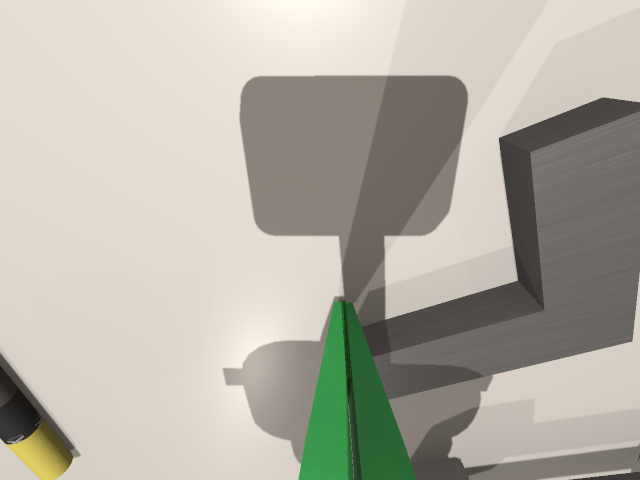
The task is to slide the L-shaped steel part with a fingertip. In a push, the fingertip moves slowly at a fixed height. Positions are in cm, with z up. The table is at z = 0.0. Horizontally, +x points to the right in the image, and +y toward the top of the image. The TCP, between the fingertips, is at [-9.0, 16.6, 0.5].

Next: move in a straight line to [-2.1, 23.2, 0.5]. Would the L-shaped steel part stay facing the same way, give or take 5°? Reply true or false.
false

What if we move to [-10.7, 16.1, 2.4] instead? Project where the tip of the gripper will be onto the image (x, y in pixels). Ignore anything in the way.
[295, 360]
